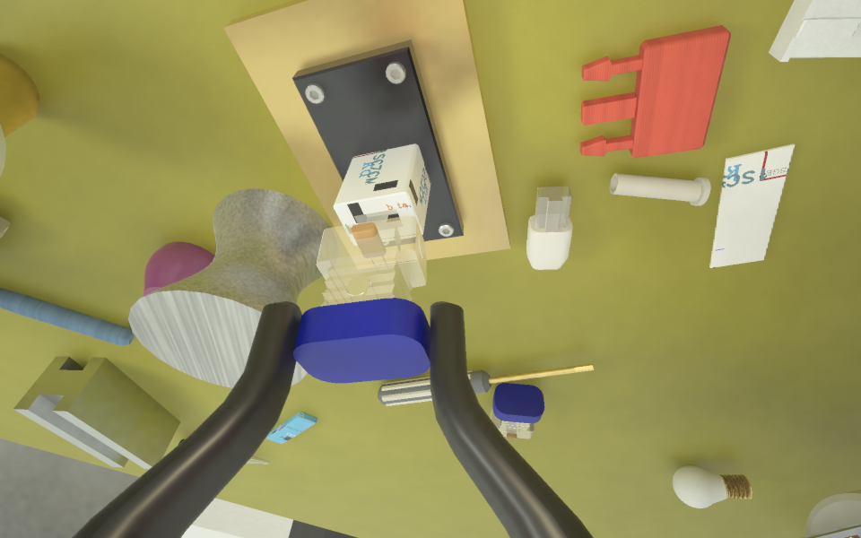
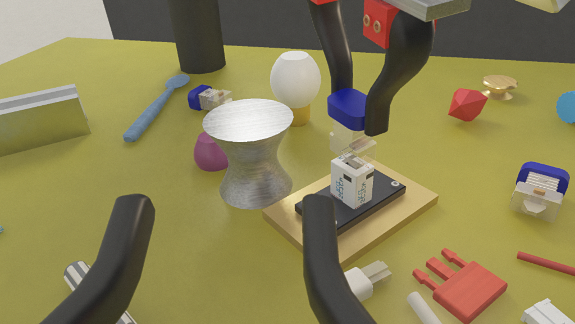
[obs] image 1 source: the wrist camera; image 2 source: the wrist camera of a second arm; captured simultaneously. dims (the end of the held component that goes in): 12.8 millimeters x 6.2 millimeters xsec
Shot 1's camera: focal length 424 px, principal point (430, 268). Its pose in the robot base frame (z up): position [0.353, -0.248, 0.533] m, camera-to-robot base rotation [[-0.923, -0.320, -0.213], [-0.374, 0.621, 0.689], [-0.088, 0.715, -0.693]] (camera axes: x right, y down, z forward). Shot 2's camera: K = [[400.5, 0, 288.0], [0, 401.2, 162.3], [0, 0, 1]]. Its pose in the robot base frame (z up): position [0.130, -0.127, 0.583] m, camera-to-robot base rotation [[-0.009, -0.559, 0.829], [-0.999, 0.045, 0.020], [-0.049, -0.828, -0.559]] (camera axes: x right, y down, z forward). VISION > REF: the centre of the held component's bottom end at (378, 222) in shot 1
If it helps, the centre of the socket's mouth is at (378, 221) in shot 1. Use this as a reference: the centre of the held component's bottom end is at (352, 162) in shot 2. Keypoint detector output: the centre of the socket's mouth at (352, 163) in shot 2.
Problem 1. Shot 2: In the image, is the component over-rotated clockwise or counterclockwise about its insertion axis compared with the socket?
clockwise

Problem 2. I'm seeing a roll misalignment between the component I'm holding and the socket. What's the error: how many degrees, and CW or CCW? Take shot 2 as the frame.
4° CW

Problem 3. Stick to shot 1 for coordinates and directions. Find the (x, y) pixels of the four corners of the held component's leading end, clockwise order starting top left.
(368, 220), (385, 218), (388, 224), (371, 227)

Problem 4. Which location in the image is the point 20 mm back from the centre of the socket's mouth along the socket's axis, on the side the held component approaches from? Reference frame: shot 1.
(366, 268)

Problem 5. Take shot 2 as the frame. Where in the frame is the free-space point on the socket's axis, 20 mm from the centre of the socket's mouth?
(353, 136)

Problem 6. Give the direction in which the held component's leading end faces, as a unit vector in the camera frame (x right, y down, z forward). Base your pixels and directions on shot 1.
[0.00, -0.77, 0.63]

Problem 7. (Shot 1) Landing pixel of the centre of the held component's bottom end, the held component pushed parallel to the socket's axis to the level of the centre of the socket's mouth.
(378, 221)

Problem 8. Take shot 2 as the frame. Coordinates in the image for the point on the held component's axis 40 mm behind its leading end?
(352, 110)

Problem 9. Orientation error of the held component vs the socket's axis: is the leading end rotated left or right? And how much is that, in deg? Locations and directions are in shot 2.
right, 1 deg

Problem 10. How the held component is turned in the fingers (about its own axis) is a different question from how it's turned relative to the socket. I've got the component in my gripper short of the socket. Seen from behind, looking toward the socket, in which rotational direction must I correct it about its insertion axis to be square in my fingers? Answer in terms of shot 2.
Clockwise

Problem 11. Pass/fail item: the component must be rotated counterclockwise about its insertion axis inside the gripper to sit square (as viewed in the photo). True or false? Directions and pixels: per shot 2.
False

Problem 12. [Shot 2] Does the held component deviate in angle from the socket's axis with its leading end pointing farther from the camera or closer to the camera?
farther

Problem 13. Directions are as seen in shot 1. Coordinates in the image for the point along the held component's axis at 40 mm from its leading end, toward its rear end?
(365, 339)

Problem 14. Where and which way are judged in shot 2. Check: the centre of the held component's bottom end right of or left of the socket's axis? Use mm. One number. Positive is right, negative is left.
-0.1

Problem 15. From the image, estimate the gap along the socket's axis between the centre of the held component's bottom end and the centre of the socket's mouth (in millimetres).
0.5 mm

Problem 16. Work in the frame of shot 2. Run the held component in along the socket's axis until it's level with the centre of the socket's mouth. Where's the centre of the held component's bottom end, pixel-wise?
(352, 163)

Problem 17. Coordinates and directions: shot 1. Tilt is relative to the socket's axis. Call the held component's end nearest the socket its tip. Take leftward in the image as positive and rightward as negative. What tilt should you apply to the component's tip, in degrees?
-6°

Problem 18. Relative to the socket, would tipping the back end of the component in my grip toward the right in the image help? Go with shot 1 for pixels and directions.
No

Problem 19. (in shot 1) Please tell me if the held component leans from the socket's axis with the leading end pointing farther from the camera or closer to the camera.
closer

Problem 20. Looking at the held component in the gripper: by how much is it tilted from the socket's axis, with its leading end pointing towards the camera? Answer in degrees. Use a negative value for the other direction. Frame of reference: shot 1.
+3
